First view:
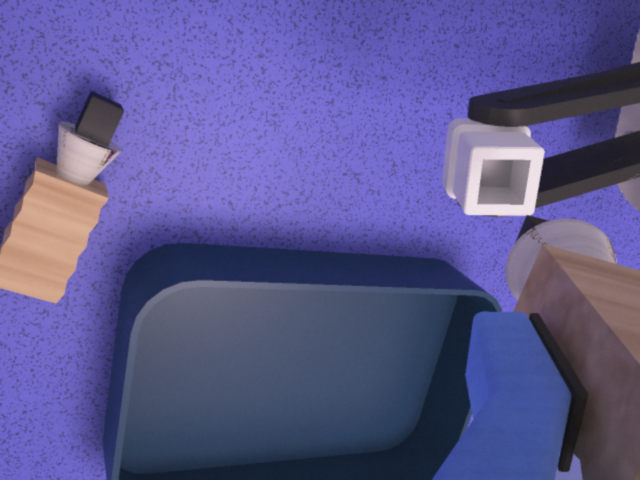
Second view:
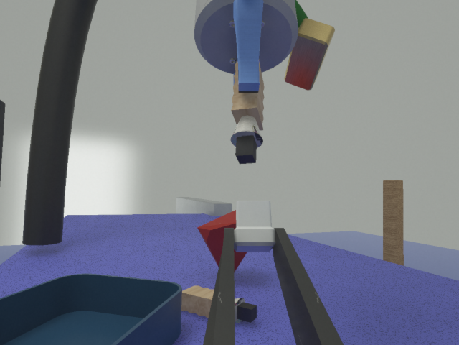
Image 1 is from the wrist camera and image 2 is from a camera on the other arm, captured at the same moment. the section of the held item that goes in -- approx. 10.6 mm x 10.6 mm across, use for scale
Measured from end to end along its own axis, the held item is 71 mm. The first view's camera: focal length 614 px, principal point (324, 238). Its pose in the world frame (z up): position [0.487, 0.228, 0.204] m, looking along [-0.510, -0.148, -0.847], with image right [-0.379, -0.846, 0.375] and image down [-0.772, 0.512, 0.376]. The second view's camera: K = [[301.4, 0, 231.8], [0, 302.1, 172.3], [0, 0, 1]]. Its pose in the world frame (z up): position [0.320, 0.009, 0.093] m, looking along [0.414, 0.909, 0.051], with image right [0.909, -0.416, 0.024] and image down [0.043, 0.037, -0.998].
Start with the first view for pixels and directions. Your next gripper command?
Swing the held item's tail end 3° to the right and 4° toward the bottom of the picture, pivoting on its leading end. Roll it 14° anticlockwise, as seen from its tail end. Move the held item 3 mm toward the top of the picture. Then guide it straight in.
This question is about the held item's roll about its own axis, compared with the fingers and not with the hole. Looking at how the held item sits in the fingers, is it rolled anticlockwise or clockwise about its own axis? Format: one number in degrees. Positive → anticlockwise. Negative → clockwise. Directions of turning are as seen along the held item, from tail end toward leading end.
-14
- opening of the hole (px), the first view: (503, 182)
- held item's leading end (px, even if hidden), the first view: (540, 242)
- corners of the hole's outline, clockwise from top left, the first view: (482, 159), (531, 159), (523, 204), (476, 204)
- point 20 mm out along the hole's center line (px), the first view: (528, 212)
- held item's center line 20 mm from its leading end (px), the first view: (572, 283)
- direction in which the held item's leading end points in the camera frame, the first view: [0.03, -0.36, 0.93]
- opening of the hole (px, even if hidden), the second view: (252, 205)
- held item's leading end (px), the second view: (245, 159)
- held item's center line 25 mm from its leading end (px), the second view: (247, 125)
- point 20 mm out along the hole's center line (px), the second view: (251, 173)
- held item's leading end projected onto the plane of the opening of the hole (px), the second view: (246, 205)
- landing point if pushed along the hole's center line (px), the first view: (502, 194)
